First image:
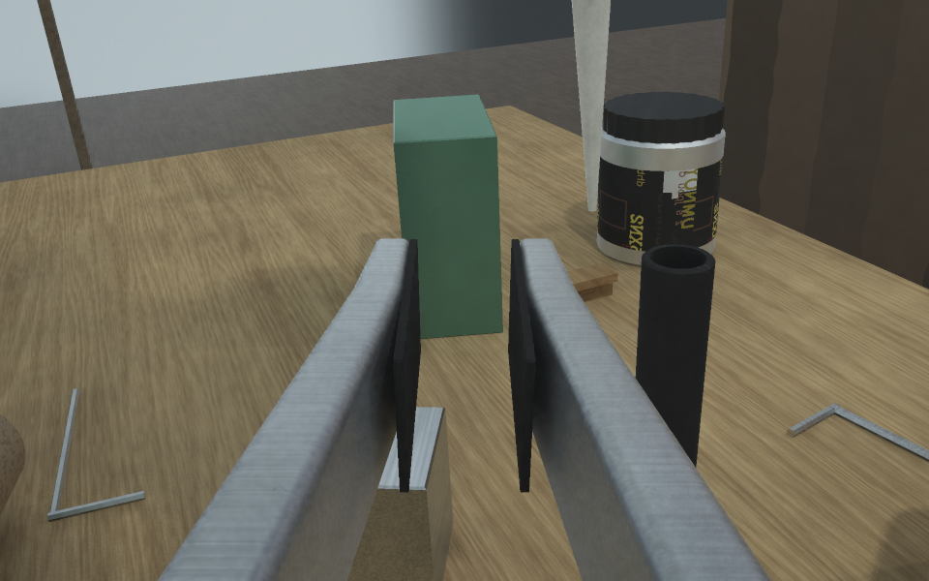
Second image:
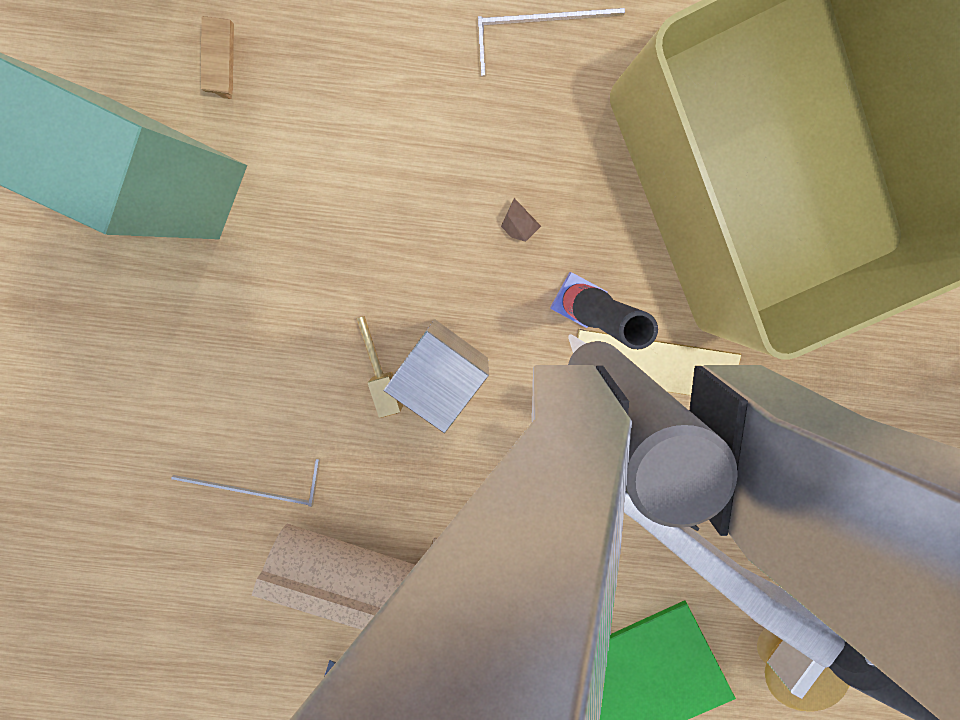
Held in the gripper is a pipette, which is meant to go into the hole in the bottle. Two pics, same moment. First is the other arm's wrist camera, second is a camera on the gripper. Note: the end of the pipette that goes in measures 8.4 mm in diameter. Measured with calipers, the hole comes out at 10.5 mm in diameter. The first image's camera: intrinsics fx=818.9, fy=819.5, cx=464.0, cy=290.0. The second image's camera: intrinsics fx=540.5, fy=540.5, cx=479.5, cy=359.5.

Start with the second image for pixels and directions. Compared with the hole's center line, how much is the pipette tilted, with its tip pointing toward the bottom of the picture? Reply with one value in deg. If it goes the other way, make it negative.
0
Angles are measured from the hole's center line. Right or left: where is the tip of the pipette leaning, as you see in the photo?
right
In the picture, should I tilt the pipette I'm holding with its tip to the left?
Yes
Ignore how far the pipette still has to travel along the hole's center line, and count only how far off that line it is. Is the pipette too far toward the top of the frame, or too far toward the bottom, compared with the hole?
Too far toward the bottom
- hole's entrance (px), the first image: (678, 257)
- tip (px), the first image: (592, 210)
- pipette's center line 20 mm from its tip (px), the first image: (591, 114)
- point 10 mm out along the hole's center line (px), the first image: (681, 207)
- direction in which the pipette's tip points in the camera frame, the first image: [0.07, 0.91, 0.40]
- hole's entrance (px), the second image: (638, 330)
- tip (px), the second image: (570, 336)
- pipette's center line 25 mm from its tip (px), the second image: (581, 350)
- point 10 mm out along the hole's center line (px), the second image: (647, 335)
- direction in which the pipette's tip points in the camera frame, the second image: [0.04, -0.20, 0.98]
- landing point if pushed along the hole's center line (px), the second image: (569, 335)
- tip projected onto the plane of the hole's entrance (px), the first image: (592, 222)
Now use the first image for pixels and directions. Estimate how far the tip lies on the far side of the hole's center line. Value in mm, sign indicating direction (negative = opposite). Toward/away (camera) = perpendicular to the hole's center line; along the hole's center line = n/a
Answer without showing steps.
17
